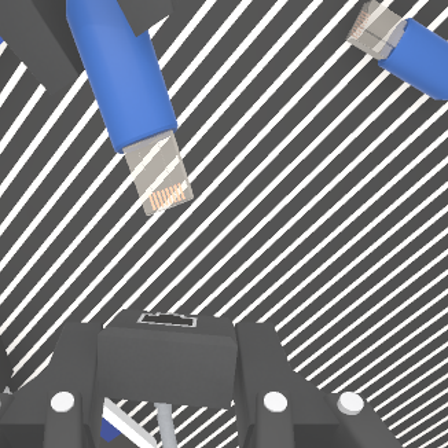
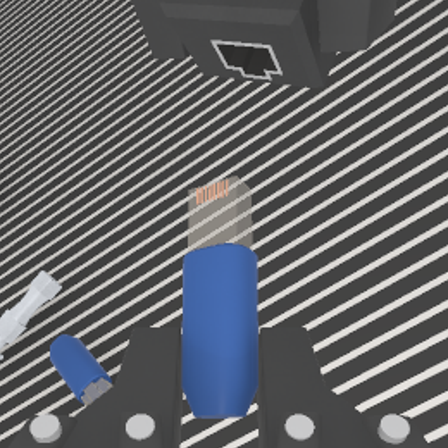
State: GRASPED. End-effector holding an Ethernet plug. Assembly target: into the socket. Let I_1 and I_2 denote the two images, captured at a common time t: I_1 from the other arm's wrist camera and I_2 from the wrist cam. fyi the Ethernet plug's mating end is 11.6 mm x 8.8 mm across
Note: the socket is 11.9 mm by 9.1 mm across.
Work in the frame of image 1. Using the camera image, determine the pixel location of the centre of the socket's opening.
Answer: [168, 320]
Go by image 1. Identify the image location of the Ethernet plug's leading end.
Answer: [169, 207]
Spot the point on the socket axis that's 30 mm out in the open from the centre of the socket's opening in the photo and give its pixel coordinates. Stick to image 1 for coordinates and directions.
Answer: [176, 186]
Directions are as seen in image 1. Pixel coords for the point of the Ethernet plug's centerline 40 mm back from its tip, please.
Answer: [105, 18]
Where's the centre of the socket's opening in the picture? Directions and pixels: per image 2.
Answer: [247, 57]
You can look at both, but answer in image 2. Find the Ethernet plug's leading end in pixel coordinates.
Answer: [220, 189]
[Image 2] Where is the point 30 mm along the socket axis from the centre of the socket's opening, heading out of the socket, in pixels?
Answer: [194, 194]
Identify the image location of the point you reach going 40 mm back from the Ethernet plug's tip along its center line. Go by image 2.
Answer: [219, 375]
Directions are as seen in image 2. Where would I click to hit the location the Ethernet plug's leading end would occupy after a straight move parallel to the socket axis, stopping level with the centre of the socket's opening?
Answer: [263, 77]
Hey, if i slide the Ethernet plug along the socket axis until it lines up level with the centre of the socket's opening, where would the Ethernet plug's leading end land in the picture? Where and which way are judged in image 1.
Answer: [163, 313]
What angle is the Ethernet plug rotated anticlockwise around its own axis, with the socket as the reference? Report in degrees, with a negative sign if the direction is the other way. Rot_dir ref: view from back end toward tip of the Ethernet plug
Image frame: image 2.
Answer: 8
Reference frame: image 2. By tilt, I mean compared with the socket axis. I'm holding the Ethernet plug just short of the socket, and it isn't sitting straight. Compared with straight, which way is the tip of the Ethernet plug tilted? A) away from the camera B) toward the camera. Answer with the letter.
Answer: A
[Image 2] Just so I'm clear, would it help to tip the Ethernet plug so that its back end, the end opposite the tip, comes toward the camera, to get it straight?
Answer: No
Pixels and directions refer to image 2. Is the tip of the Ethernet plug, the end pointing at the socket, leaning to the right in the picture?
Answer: No
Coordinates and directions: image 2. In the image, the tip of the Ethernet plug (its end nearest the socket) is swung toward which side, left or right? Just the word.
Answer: left
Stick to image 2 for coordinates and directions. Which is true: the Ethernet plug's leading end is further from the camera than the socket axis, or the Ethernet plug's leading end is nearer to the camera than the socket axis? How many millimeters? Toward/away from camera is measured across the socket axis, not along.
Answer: Further, 4.1 mm
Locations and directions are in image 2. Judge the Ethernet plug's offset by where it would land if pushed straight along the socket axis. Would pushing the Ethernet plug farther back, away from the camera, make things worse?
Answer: Yes
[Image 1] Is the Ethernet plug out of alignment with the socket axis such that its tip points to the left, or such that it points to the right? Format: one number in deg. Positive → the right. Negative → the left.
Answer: 23
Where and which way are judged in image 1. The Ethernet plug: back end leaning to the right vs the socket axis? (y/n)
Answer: No
